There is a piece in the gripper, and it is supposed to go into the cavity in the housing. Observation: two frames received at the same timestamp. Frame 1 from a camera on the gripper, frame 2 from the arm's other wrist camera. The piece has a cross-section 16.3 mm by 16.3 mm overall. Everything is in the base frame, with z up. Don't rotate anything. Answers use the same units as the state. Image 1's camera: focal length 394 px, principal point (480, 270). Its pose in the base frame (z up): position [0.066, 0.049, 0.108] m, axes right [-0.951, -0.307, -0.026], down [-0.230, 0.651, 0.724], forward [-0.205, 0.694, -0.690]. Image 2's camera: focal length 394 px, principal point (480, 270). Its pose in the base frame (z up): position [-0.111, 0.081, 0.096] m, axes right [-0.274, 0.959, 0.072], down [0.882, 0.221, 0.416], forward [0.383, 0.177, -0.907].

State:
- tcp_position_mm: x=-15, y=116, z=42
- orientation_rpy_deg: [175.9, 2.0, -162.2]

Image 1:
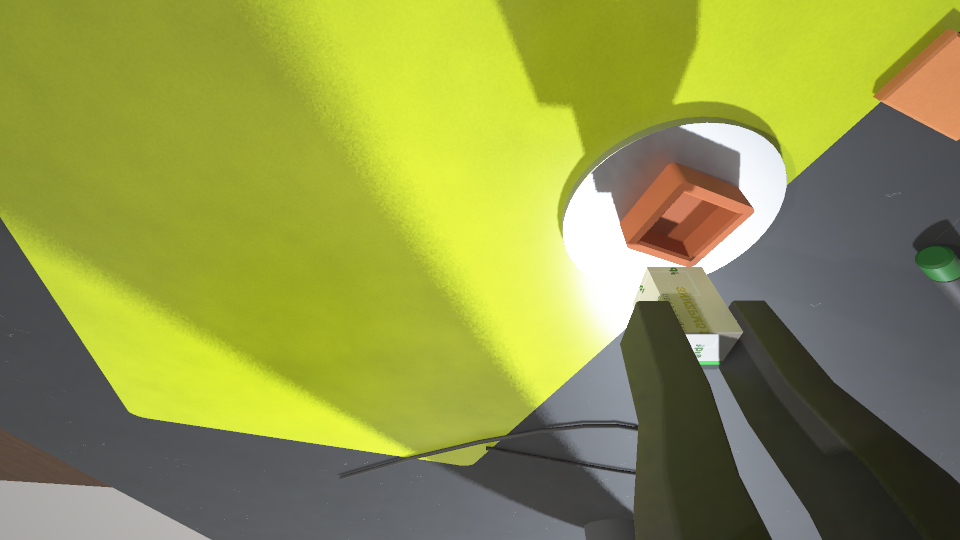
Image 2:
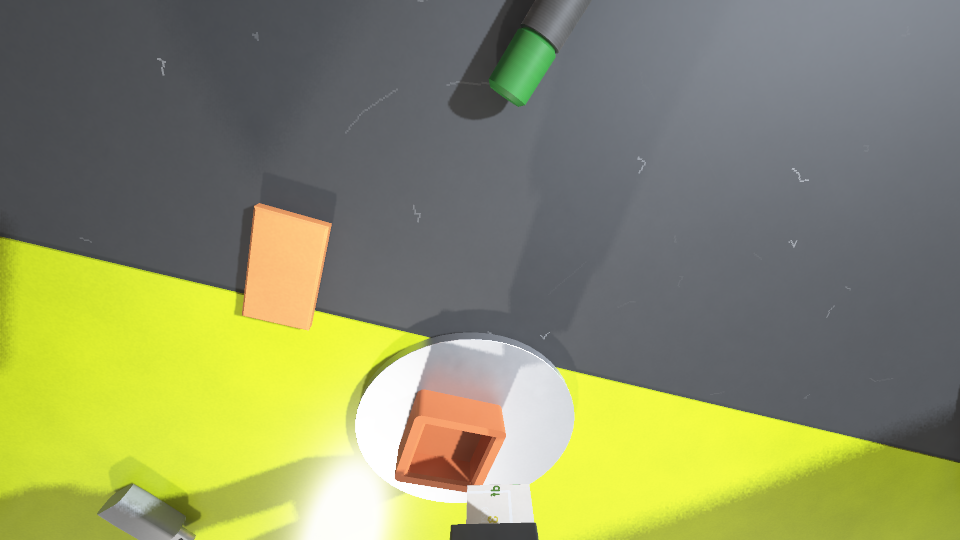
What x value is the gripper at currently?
-15 mm

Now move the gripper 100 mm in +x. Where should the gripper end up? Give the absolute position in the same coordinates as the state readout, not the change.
x=85, y=116, z=42

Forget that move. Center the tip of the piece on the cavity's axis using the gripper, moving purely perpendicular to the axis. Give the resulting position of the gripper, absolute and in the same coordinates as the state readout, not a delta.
x=-17, y=102, z=42
